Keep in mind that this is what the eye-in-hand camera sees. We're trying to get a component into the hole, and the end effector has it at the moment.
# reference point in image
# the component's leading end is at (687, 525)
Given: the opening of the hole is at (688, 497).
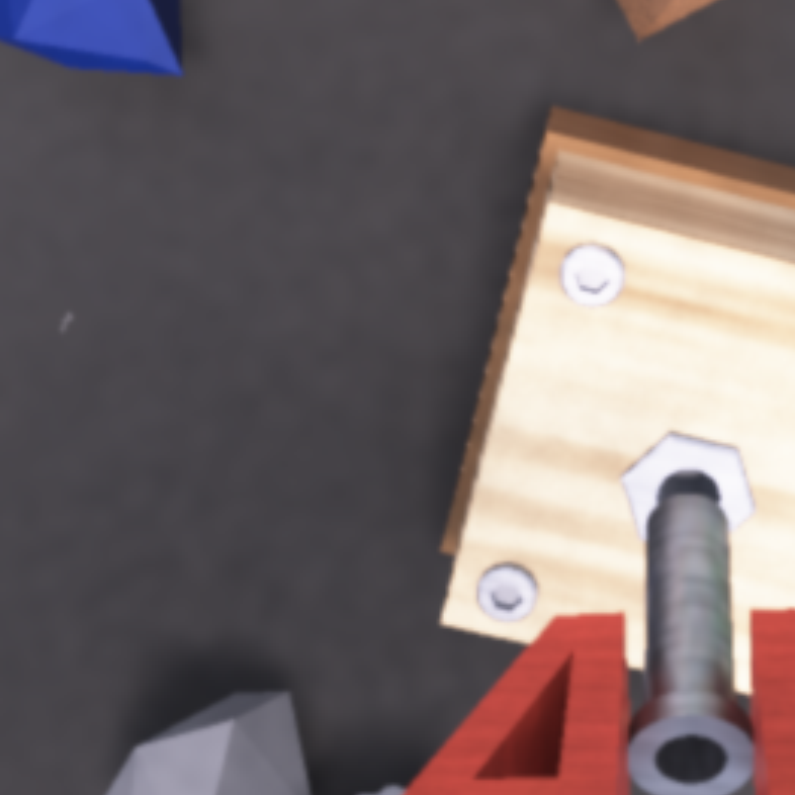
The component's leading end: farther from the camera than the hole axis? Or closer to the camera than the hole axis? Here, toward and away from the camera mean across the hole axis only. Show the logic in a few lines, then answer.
Leading end at (687, 525), hole at (688, 497)
Gap along the axis ≈ 46.0 mm
Pushed straight in, it lands at (682, 297)
Its miss has a component of 200.1 px closer to the camera
Scale that way ≈ 9.67 px/mm
Offset = 200.1 / 9.67 = 20.7 mm
So: Closer

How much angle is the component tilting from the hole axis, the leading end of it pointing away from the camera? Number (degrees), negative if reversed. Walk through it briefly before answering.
Leading end at (687, 525)
20 mm back along its center line: (690, 741)
If it were straight, that would be at (691, 675)
The difference has a component of 72.6 px farther from the camera
At about 13.81 px/mm, that's 72.6 / 13.81 = 5.3 mm
Its tail end leans asin(5.3 / 20) = 15° that way, so its leading end points closer to the camera
So: -15

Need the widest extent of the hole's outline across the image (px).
66

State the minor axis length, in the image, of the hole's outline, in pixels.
59

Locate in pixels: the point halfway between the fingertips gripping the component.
(688, 671)

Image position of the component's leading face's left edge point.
(645, 526)

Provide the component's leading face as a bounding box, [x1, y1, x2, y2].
[645, 494, 729, 556]

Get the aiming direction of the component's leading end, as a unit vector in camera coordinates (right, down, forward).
[-0.01, -0.58, 0.81]

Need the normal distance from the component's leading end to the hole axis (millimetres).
20.7
